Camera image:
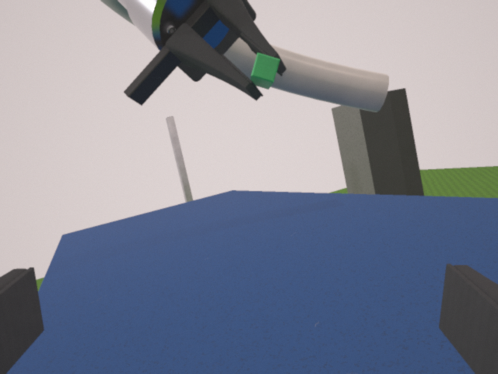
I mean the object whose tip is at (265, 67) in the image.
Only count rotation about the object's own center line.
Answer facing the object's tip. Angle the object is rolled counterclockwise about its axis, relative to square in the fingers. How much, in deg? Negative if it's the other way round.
28
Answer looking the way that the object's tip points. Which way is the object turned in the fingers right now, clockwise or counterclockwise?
Clockwise
